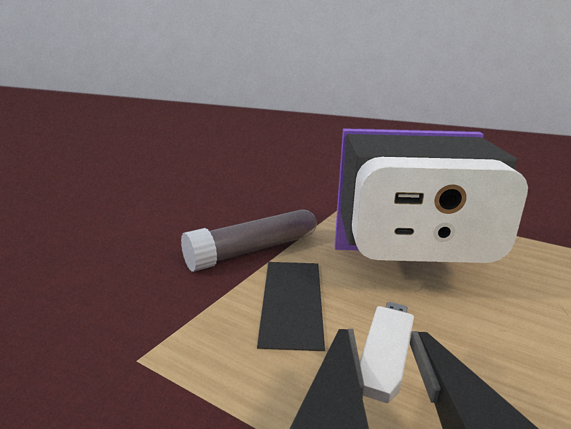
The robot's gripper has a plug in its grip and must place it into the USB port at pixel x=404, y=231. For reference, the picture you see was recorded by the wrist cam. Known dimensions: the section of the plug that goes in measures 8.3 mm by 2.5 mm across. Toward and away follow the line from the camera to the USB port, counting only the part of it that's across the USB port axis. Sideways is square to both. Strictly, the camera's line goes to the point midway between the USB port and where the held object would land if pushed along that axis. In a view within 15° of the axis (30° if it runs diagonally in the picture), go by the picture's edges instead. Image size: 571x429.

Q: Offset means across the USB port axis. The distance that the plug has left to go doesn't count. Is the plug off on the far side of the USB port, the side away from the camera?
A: Yes

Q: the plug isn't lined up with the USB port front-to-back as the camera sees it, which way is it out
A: back, away from the camera

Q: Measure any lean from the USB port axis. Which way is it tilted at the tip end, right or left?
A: right

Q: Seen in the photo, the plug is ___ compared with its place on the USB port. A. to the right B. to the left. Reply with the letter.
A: B
